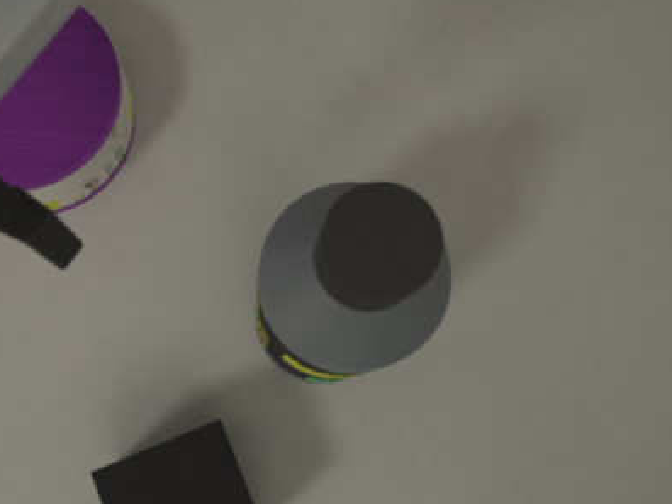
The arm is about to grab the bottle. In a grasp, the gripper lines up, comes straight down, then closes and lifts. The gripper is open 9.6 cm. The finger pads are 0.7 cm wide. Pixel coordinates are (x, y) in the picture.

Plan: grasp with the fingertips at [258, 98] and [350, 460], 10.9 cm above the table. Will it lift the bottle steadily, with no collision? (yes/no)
no
